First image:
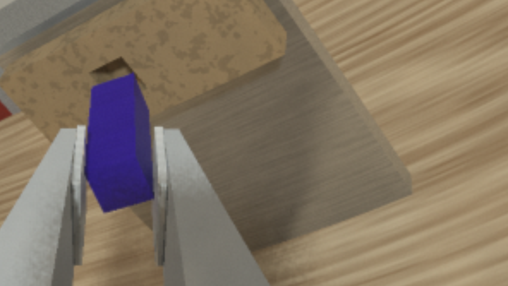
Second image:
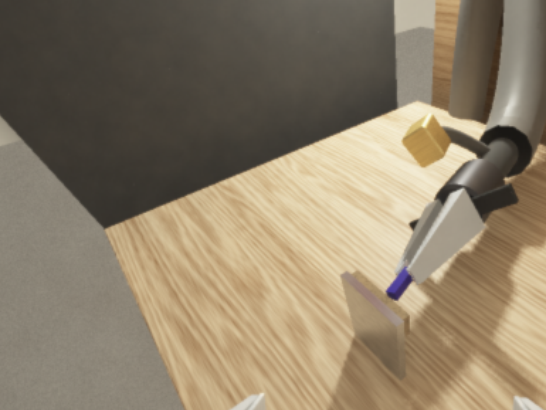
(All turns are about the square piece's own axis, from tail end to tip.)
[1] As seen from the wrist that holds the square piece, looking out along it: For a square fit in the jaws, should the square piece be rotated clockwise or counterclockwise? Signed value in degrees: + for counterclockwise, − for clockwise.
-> -21

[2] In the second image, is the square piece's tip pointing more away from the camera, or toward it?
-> toward
